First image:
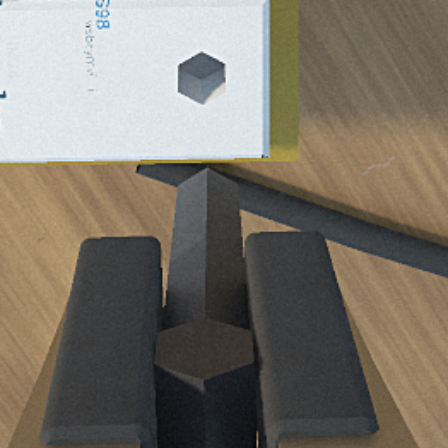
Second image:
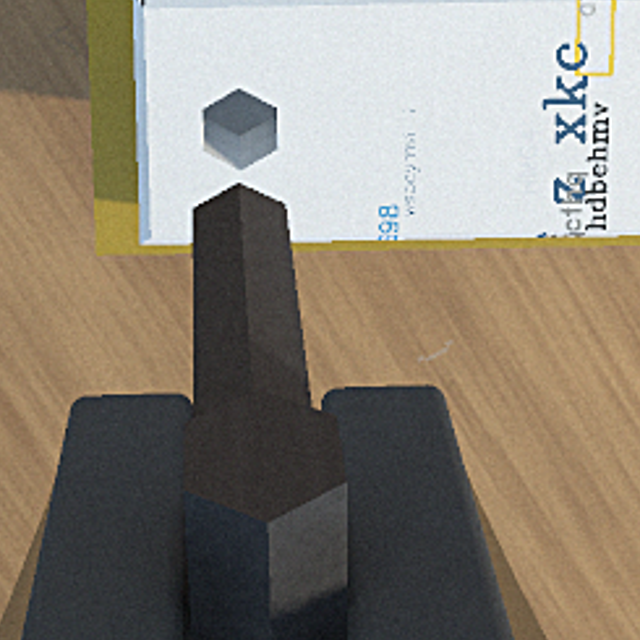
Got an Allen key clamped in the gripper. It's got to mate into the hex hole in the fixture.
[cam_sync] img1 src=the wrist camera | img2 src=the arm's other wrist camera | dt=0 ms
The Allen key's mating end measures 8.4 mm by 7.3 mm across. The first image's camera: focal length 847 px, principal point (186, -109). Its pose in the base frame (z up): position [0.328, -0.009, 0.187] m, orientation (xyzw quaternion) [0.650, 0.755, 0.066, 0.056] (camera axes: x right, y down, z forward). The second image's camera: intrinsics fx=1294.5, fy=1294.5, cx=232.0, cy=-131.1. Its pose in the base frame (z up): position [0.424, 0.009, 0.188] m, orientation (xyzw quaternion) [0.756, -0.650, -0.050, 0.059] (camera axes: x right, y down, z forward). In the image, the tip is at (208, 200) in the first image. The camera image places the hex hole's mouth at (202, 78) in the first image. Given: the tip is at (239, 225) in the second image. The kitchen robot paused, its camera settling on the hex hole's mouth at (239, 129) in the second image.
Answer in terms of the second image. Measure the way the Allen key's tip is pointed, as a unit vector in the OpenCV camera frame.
[-0.03, -0.30, 0.95]
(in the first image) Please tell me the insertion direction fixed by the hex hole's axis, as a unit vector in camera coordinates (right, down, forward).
[0.00, -0.17, 0.99]
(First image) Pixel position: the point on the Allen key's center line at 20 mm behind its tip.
(207, 278)
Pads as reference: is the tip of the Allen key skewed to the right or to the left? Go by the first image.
right
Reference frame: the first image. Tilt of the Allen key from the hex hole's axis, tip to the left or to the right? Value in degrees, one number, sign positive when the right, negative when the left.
+1
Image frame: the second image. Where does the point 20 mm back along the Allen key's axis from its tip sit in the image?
(251, 403)
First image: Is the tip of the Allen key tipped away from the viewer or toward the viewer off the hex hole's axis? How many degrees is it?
9 deg away
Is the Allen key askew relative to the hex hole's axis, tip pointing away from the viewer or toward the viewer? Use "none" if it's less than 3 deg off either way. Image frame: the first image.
away
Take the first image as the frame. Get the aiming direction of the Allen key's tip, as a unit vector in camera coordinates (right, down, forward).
[0.03, -0.02, 1.00]
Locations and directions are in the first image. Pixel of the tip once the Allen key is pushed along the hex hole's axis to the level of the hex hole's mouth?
(203, 98)
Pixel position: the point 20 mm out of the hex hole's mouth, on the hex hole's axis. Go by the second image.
(241, 211)
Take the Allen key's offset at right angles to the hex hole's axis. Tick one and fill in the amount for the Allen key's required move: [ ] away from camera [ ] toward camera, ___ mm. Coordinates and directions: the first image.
Toward camera, 3.2 mm
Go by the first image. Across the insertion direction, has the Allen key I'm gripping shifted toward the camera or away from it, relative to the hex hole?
It has shifted away from the camera.
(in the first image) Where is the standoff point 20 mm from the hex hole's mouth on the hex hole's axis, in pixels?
(205, 137)
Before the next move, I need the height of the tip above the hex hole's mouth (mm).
30.2
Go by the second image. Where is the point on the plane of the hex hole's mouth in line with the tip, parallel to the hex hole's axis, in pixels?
(238, 99)
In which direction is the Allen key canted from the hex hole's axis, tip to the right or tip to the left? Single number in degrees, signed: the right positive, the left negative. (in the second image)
-2
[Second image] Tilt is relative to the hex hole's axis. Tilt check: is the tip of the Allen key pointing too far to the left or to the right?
left
